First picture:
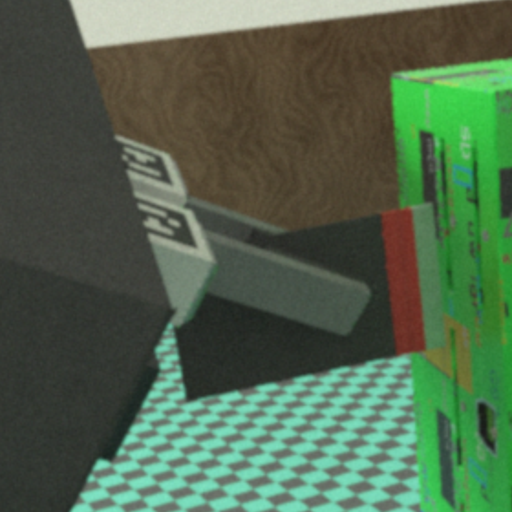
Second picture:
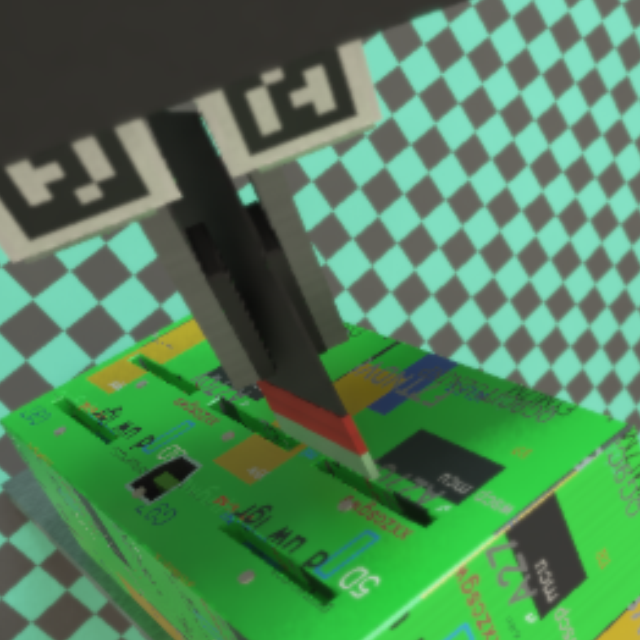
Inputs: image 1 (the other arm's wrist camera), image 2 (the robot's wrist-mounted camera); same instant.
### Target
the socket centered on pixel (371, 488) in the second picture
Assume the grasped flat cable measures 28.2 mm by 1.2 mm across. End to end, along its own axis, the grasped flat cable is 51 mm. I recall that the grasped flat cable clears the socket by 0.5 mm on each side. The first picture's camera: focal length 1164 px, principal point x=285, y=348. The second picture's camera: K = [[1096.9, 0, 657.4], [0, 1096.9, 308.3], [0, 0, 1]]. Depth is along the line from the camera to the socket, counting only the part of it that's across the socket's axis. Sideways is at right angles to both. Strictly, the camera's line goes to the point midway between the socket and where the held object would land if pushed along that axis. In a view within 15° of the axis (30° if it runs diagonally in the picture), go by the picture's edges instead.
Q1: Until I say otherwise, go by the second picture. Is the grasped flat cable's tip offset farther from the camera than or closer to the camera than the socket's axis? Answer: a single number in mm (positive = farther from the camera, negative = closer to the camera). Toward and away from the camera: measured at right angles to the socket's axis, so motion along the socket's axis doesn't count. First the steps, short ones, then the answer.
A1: The second picture: leading end at x=328, y=452, socket at x=371, y=488
The first picture: leading end at x=438, y=276, socket at x=446, y=216
Let g be the gap along the axis, d the offset away from the second picture's camera, and s the offset to the right in the second picture
s ≈ -3.0 mm
In the second picture it looks 7.2 mm out along the axis: 0.86 g + 0.51 d + 0.01 s = 7.2
In the first picture it looks 10.8 mm across the axis (down is positive): 0.86 d - 0.52 s = 10.8
Solving: g = 2.0 mm, d = 10.7 mm
Final answer: 10.7

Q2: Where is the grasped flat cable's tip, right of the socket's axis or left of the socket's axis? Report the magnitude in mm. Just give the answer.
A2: 3.0 mm left

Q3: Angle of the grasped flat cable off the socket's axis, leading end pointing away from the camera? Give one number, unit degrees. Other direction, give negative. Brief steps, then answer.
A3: If it were straight, the grasped flat cable would be seen about 62° from end-on
It's seen about 64° from end-on
Its back end leans 64 - 62 = 2° farther from the camera, so its leading end points closer to the camera
Final answer: -2

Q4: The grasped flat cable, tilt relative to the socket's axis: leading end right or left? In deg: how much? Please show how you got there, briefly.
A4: Leading end at x=328, y=452
30 mm back along its center line: x=232, y=266
If it were straight, that would be at x=236, y=267
The difference has a component of 3.4 px left
At about 8.21 px/mm, that's 3.4 / 8.21 = 0.4 mm
Its back end leans asin(0.4 / 30) = 1° that way, so its leading end points right
Final answer: 1° right

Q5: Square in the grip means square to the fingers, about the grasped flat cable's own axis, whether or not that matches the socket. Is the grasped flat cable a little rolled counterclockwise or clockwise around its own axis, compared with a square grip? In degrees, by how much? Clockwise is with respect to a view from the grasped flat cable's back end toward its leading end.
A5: 17° counterclockwise

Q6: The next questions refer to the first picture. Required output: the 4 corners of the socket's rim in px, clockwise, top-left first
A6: x=439, y=138, x=443, y=139, x=452, y=293, x=448, y=290

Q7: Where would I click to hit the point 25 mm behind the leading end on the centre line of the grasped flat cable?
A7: x=312, y=302

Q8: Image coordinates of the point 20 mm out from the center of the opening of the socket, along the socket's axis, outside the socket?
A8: x=343, y=232

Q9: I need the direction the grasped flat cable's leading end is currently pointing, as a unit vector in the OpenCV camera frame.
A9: [0.96, -0.21, 0.18]

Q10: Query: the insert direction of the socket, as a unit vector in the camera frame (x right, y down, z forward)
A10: [0.97, -0.16, 0.20]

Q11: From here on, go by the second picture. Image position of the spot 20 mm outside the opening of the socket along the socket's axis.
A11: x=312, y=365

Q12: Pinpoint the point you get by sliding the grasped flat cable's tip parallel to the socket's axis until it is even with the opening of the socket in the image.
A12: x=334, y=463

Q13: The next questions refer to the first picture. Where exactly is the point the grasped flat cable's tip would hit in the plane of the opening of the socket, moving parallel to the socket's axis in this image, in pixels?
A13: x=448, y=274

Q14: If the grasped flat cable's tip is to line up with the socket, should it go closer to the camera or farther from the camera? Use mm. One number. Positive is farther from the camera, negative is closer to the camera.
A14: -3.3
